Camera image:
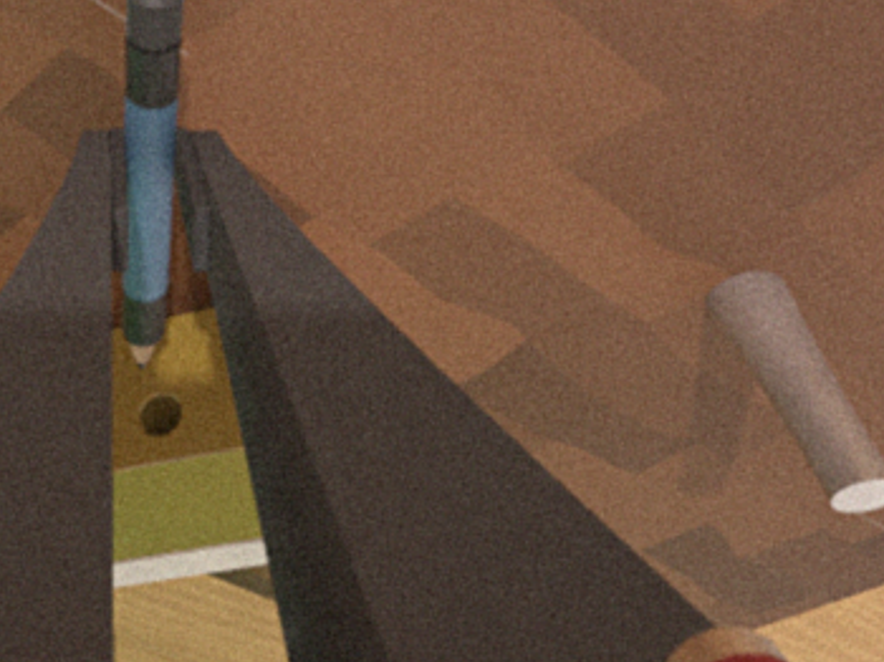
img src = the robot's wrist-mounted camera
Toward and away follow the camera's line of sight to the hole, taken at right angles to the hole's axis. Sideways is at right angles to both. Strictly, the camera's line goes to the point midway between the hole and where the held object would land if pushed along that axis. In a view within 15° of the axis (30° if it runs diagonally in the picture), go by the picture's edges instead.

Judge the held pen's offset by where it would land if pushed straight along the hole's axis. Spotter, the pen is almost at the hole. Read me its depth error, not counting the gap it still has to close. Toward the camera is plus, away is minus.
-3.1 mm
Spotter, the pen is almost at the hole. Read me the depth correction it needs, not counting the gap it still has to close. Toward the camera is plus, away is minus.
+3.1 mm
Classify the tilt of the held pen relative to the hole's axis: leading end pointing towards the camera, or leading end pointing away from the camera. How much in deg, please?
Away, 10 deg
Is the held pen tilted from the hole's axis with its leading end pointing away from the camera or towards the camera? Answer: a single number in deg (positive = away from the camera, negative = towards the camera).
10
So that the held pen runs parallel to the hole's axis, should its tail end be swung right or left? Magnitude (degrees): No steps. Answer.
Left, 17 deg
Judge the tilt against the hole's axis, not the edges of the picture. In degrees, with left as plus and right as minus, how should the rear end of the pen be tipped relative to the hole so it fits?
+17°
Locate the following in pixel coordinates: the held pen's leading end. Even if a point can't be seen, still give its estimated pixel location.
(141, 367)
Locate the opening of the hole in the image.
(159, 414)
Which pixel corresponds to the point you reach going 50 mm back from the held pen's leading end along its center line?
(147, 194)
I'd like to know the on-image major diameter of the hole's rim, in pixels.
45 px
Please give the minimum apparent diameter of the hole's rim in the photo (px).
38 px
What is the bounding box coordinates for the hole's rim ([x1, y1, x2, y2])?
[139, 393, 180, 435]
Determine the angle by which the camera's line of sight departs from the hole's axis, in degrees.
35 deg
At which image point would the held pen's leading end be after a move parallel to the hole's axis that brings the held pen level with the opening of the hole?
(159, 398)
